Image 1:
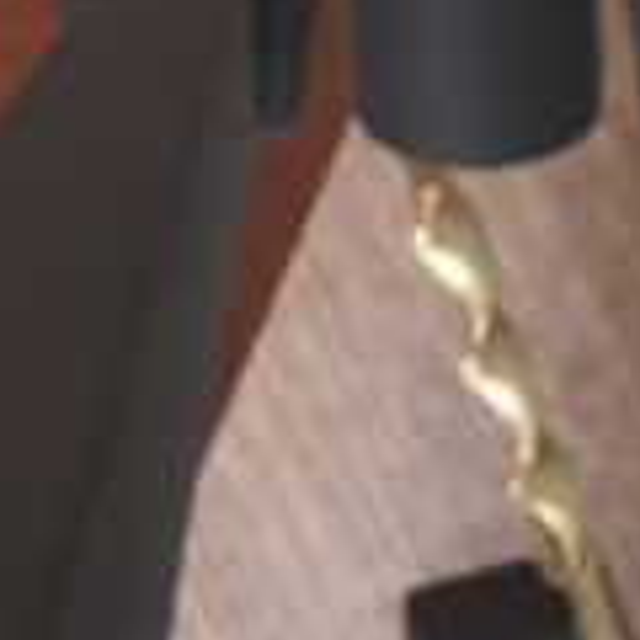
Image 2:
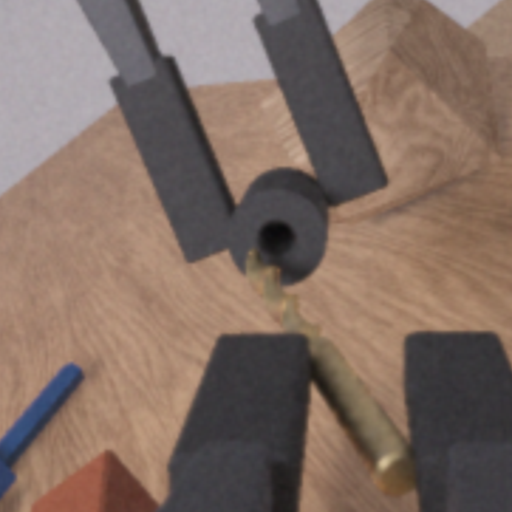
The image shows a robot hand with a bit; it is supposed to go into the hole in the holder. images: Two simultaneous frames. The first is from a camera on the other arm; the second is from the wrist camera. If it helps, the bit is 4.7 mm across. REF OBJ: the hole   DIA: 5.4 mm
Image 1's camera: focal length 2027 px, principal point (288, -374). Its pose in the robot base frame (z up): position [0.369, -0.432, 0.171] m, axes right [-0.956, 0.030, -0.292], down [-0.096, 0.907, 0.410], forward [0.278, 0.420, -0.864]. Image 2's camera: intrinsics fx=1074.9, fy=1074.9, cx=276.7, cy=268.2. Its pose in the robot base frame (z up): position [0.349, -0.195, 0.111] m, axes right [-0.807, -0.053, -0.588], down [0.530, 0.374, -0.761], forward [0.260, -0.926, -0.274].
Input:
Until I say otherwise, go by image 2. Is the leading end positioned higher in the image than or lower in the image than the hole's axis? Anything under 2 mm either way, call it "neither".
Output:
lower

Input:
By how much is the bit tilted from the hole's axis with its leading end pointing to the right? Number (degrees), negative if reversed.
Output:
-16

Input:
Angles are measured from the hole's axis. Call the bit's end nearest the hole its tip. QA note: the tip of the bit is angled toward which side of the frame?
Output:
Left

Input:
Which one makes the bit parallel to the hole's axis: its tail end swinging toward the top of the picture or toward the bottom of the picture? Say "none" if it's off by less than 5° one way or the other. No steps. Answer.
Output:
none

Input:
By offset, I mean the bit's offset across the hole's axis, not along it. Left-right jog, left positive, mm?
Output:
-3.0 mm

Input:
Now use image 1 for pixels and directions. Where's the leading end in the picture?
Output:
(422, 166)

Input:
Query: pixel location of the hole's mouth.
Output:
(477, 101)

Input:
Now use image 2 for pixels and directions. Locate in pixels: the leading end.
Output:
(254, 262)

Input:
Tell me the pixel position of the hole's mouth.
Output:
(276, 239)

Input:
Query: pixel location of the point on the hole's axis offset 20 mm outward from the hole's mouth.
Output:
(266, 271)

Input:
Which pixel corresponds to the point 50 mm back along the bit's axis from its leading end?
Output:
(347, 396)

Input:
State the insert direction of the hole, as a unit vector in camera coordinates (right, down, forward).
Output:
[0.07, -0.25, 0.97]

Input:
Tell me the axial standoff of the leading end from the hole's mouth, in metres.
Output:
0.0053 m

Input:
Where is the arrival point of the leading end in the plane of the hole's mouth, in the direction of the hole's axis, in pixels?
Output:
(257, 254)

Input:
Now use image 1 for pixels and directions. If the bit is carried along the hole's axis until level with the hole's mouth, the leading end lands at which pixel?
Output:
(418, 93)

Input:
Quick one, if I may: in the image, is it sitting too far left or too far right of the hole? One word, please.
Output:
left

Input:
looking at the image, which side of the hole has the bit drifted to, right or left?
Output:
left
